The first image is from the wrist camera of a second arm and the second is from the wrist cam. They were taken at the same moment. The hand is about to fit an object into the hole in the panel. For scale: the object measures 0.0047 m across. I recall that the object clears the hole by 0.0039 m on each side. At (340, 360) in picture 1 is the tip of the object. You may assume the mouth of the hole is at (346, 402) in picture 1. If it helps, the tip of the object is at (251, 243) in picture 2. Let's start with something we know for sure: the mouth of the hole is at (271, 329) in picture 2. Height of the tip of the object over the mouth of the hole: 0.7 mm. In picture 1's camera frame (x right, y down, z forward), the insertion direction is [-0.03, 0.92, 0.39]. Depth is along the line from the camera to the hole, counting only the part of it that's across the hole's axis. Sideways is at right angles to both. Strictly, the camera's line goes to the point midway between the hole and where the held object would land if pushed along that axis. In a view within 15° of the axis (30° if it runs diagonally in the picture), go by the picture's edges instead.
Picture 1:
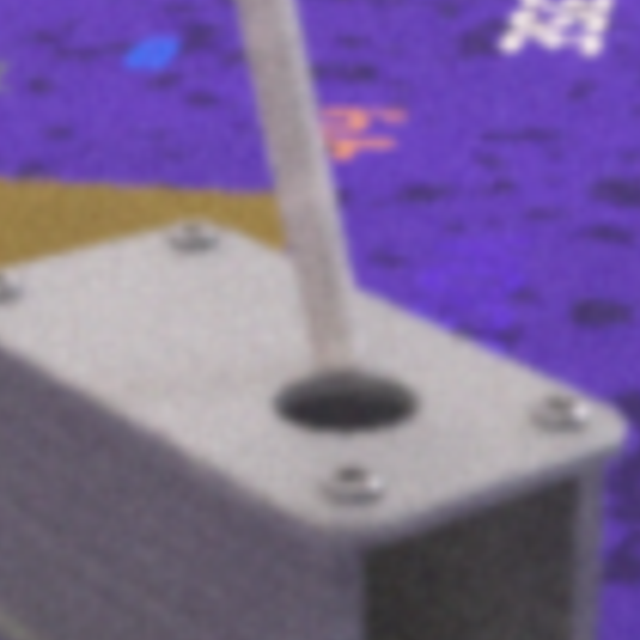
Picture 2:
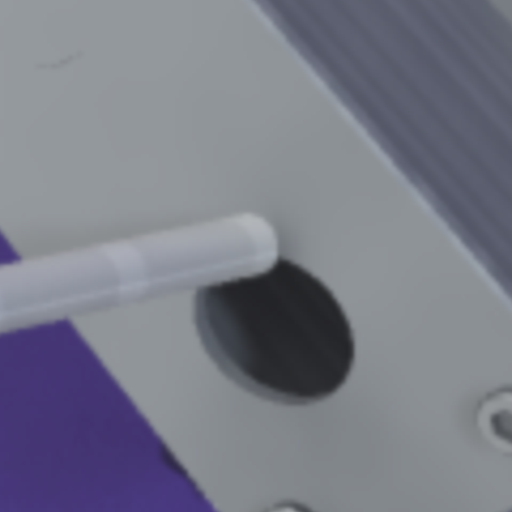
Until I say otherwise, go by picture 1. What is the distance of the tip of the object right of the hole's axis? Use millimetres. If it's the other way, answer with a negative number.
0
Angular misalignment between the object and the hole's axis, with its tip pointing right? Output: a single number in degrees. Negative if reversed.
11
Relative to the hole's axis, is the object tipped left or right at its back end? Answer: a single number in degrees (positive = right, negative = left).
-11
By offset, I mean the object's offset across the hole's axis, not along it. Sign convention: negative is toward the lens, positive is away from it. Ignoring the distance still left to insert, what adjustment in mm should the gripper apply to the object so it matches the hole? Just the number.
-7
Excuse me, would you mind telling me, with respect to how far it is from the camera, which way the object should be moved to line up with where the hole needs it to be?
Nearer the camera
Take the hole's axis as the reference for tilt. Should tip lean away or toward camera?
away
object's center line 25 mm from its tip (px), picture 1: (280, 76)
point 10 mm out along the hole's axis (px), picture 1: (345, 291)
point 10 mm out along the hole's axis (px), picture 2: (204, 376)
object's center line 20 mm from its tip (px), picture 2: (61, 286)
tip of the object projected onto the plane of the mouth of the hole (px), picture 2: (256, 240)
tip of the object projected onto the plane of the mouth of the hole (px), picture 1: (340, 368)
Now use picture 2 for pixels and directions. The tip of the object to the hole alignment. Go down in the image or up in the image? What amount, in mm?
down, 6 mm
